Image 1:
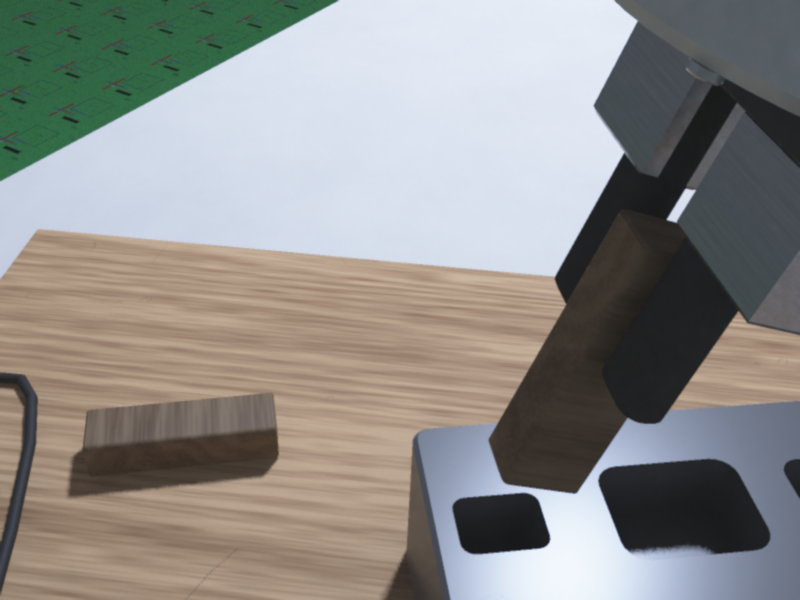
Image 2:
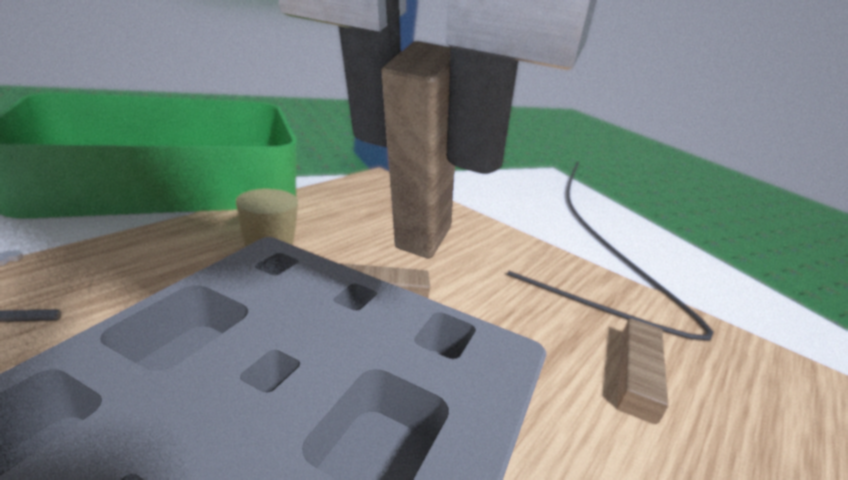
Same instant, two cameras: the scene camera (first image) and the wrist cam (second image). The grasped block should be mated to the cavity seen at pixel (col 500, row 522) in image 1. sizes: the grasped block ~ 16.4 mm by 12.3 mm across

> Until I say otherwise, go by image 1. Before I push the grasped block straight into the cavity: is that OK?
Not yet. Swing the grasped block's upper end 17.8° to the left and 7.6° toward the viewer, pivoting on its bottom. Roll it 2.0° clockwise, as seen from its upper end. Move the grasped block 4.4 mm to the left and 12.0 mm away from the viewer. Then guide it straight in.
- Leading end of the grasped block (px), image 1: (531, 466)
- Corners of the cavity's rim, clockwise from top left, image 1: (449, 498), (536, 491), (554, 547), (462, 556)
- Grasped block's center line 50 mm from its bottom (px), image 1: (663, 255)
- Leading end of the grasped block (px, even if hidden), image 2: (423, 236)
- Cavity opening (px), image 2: (445, 334)
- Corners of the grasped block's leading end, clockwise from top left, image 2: (417, 215), (450, 225), (430, 259), (395, 247)
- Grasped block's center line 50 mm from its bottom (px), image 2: (423, 74)
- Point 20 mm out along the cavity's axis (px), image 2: (456, 283)
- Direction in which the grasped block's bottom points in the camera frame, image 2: [0.00, 0.68, 0.73]
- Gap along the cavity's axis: 31.6 mm
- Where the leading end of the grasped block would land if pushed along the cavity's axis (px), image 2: (410, 319)
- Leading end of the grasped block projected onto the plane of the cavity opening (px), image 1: (514, 571)
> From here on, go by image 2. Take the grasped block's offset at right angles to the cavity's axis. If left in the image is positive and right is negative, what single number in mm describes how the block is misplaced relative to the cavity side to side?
+12.2 mm
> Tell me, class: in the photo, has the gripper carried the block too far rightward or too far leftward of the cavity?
It has carried it too far leftward.
